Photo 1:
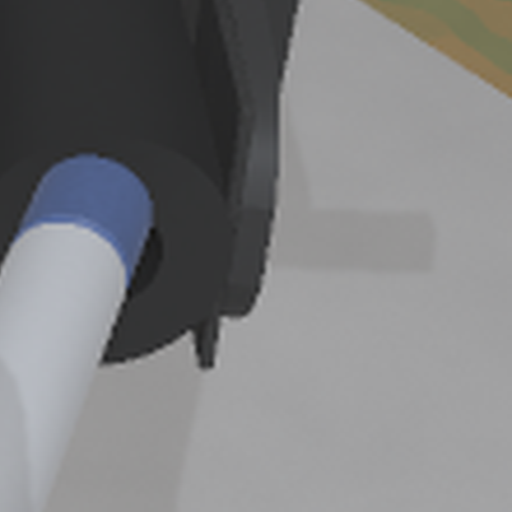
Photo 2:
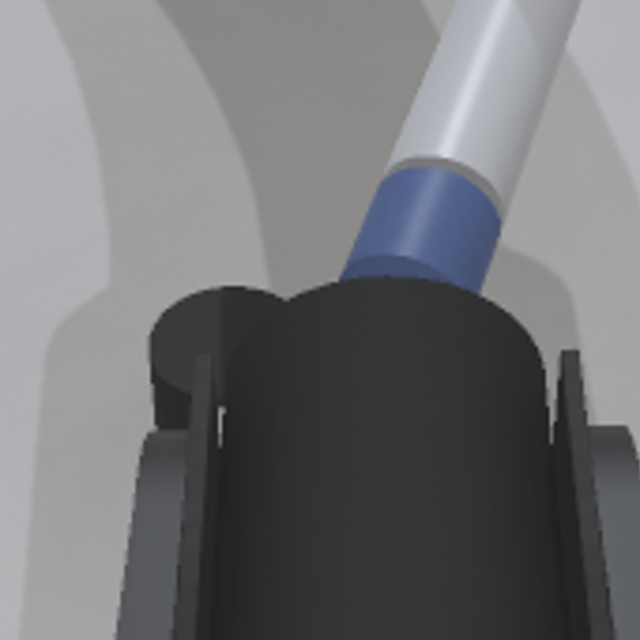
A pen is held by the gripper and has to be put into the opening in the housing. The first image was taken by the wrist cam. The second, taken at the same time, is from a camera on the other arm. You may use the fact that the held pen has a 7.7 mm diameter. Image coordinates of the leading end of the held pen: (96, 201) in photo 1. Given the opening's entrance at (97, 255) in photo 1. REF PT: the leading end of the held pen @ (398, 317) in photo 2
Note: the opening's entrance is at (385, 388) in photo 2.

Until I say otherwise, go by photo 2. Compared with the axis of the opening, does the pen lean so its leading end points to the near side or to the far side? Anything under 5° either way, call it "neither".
neither
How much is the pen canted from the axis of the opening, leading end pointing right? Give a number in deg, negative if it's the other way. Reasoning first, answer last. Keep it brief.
Leading end at (398, 317)
20 mm back along its center line: (484, 91)
If it were straight, that would be at (391, 83)
The difference has a component of 92.7 px right
At about 16.02 px/mm, that's 92.7 / 16.02 = 5.8 mm
Its tail end leans asin(5.8 / 20) = 17° that way, so its leading end points left
So: -17
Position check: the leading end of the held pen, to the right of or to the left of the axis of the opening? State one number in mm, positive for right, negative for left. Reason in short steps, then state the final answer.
Leading end at (398, 317), opening at (385, 388)
Gap along the axis ≈ 1.0 mm
Pushed straight in, it lands at (398, 330)
Its miss has a component of 14.3 px right
Scale that way ≈ 18.03 px/mm
Offset = 14.3 / 18.03 = 0.8 mm
So: 0.8
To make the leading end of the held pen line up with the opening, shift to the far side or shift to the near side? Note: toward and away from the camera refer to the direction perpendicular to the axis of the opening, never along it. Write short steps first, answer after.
Photo 2: leading end at (398, 317), opening at (385, 388)
Photo 1: leading end at (96, 201), opening at (97, 255)
Let g be the gap along the axis, d the offset away from photo 2's camera, and s the offset to the right in photo 2
s ≈ 0.8 mm
In photo 2 it looks 3.8 mm out along the axis: 0.75 g - 0.66 d = 3.8
In photo 1 it looks -3.4 mm out along the axis: 0.55 g + 0.81 d - 0.21 s = -3.4
Solving: g = 1.0 mm, d = -4.7 mm
So: far side
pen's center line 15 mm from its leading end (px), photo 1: (44, 326)
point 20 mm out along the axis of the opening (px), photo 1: (126, 437)
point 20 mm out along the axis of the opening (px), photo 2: (380, 150)
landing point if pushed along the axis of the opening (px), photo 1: (95, 193)
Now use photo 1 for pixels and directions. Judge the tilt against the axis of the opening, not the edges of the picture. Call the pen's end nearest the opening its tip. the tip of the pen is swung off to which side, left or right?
right
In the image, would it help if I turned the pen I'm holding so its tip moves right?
No
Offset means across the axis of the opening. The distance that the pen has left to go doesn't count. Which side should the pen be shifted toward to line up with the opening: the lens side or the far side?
the far side
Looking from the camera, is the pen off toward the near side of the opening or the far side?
Near side
